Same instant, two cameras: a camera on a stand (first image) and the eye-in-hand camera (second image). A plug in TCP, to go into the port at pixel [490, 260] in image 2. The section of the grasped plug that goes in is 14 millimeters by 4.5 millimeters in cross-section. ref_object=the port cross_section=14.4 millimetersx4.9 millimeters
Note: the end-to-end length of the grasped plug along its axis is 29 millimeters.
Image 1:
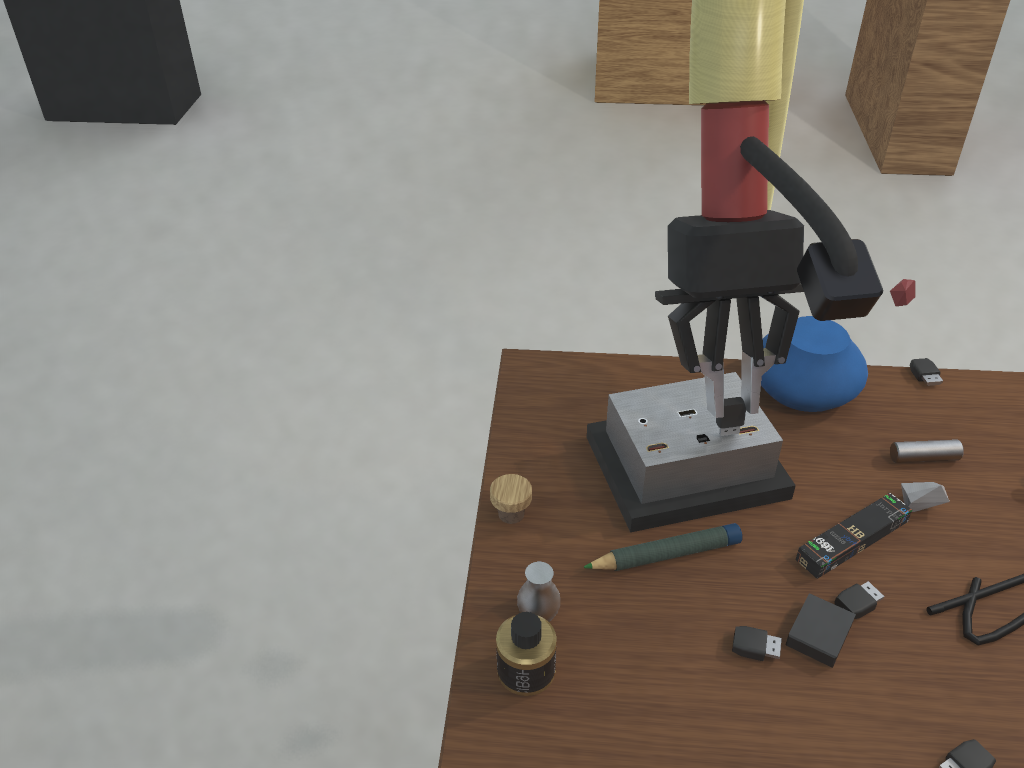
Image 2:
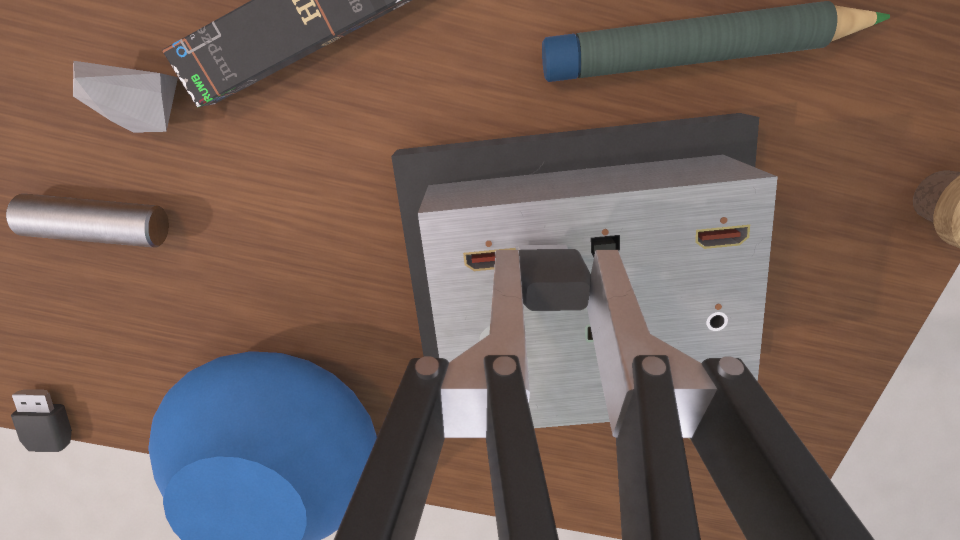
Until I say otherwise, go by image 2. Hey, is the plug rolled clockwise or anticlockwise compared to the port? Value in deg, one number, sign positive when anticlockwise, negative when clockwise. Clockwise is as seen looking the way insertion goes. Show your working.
Across its tip, its midline runs from (518, 251) to (565, 251)
Matched to the port, that would run from (518, 254) to (565, 249)
So it's rolled about 6° clockwise
So: -6

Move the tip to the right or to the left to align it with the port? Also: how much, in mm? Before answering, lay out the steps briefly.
Tip at (541, 251), port at (490, 260)
Gap along the axis ≈ 1.9 mm
Pushed straight in, it lands at (541, 249)
Its miss has a component of 51.8 px to the right
Scale that way ≈ 3.35 px/mm
Offset = 51.8 / 3.35 = 15.5 mm
So: left, 15.5 mm

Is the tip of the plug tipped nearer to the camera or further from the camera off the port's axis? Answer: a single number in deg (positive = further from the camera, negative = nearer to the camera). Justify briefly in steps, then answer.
If it were straight, the plug would be seen about 20° from end-on
It's seen about 24° from end-on
Its rear end leans 24 - 20 = 4° further from the camera, so its tip points nearer to the camera
So: -4

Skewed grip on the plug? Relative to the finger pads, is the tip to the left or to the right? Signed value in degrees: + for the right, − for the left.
-2
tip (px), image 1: (728, 433)
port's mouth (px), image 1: (747, 429)
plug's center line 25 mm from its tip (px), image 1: (731, 405)
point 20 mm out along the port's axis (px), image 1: (751, 408)
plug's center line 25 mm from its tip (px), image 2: (555, 290)
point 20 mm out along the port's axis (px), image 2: (491, 285)
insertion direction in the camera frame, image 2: [0.00, -0.37, 0.93]
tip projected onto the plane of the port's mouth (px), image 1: (728, 435)

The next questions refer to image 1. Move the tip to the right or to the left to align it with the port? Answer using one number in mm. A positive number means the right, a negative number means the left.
12.1

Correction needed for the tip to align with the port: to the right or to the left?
right

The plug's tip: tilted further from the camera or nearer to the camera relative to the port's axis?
nearer

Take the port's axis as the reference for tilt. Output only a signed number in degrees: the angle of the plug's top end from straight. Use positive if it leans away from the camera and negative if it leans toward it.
2
